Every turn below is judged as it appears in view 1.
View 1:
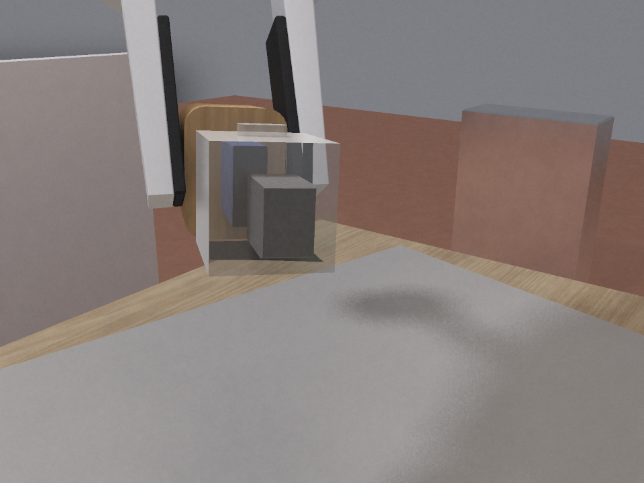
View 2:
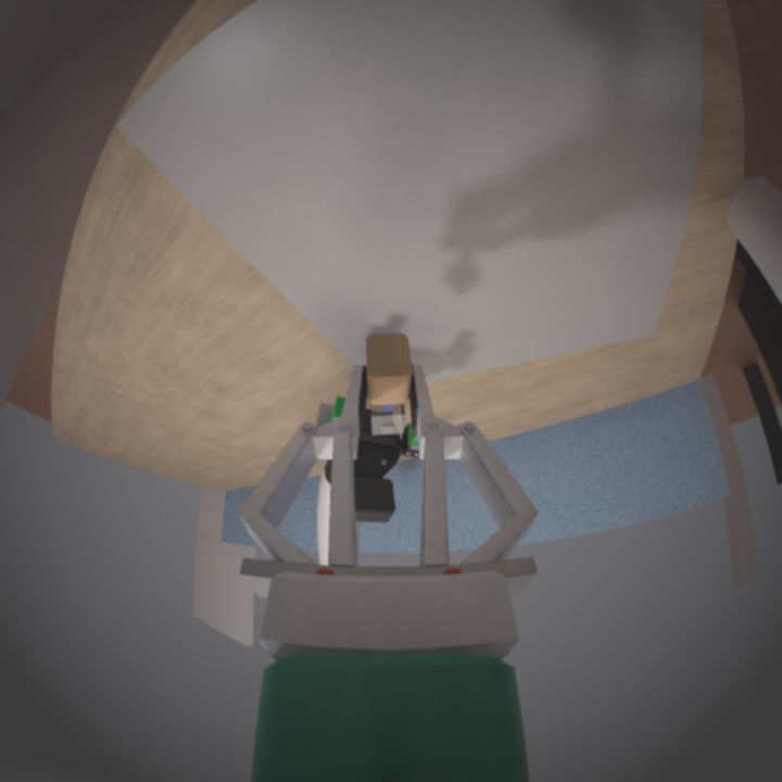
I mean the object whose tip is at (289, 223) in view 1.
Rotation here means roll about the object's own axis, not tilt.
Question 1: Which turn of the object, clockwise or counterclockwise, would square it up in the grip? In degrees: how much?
counterclockwise, 3.7°
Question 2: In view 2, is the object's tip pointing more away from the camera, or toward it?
away
